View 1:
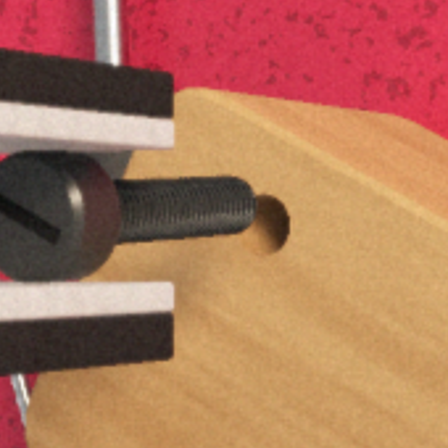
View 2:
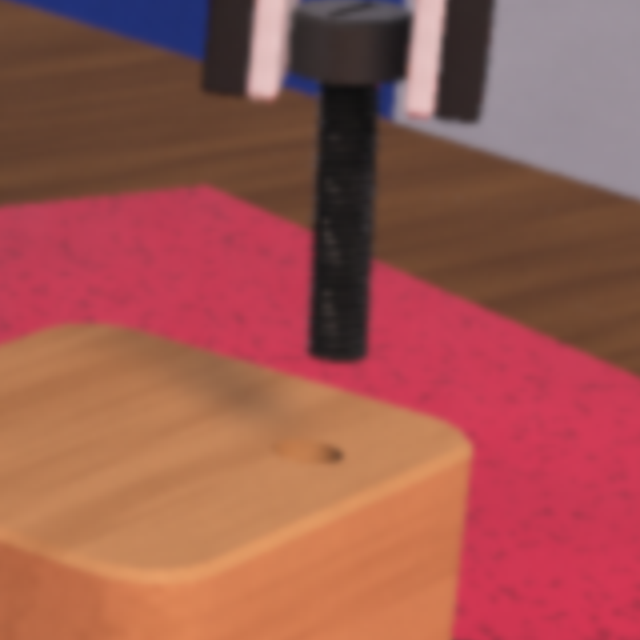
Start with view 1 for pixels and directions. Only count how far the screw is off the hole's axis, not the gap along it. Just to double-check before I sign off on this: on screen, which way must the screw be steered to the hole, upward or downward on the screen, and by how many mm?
Downward, 2 mm
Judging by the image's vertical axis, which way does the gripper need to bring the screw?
Down
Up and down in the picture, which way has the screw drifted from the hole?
Up
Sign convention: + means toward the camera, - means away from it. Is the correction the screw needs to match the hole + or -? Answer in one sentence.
The correction is -.
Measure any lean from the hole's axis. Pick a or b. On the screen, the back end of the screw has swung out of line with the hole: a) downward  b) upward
a
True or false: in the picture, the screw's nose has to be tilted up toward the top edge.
False
